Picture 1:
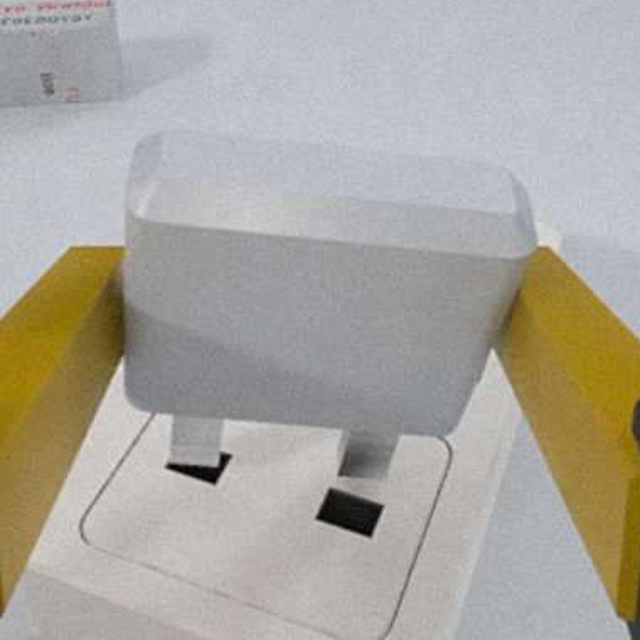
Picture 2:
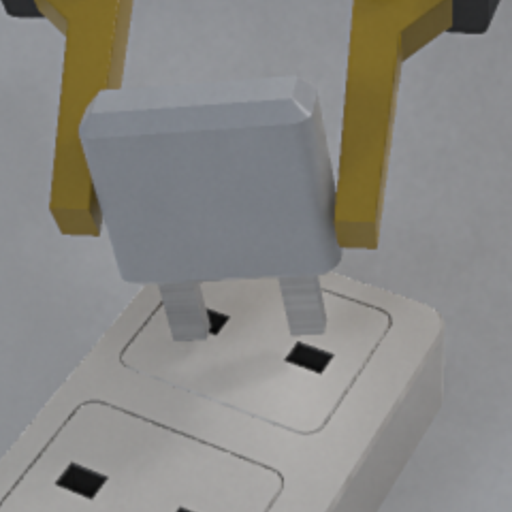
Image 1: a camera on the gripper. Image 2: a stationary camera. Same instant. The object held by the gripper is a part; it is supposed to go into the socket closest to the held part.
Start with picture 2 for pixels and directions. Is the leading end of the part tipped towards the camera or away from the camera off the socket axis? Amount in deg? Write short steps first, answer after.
Leading end at [250, 332]
50 mm back along its center line: [196, 103]
If it were straight, that would be at [232, 123]
The difference has a component of 26.2 px away from the camera
At about 3.86 px/mm, that's 26.2 / 3.86 = 6.8 mm
Its tail end leans asin(6.8 / 50) = 8° that way, so its leading end points towards the camera
Answer: Towards, 8 degrees

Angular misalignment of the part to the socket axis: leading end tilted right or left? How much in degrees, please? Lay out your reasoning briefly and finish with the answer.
Leading end at [250, 332]
50 mm back along its center line: [196, 103]
If it were straight, that would be at [232, 123]
The difference has a component of 34.4 px left
At about 6.08 px/mm, that's 34.4 / 6.08 = 5.7 mm
Its tail end leans asin(5.7 / 50) = 7° that way, so its leading end points right
Answer: Right, 7 degrees

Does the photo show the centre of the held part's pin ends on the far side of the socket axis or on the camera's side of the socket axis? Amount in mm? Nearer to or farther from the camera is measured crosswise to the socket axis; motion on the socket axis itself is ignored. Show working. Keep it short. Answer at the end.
Picture 2: leading end at [250, 332], socket at [256, 338]
Picture 1: leading end at [277, 460], socket at [272, 486]
Let g be the gap along the axis, d the offset away from picture 2's camera, and s the offset to the right in picture 2
s ≈ -1.1 mm
In picture 2 it looks 1.2 mm out along the axis: 0.68 g + 0.73 d = 1.2
In picture 1 it looks 3.3 mm out along the axis: 0.6 g - 0.79 d - 0.1 s = 3.3
Solving: g = 3.4 mm, d = -1.5 mm
Answer: Camera's side, 1.5 mm

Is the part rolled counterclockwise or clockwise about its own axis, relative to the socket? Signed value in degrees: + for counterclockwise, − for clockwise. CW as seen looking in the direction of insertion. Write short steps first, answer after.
Across its leading end, its midline runs from [176, 336] to [326, 328]
Matched to the socket, that would run from [186, 317] to [317, 348]
So it's rolled about 22° counterclockwise
Answer: +22

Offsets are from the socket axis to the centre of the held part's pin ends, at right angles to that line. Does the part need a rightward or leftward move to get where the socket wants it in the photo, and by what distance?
Rightward, 1.1 mm

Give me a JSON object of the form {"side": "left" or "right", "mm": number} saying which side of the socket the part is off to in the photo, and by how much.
{"side": "left", "mm": 1.1}
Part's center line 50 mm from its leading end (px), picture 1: [336, 184]
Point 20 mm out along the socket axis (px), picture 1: [268, 383]
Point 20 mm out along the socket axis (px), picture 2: [250, 261]
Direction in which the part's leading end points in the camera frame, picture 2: [0.15, 0.79, 0.59]
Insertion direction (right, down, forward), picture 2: [0.03, 0.72, 0.70]
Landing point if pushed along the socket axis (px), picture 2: [251, 344]
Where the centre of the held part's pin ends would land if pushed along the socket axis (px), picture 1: [278, 475]
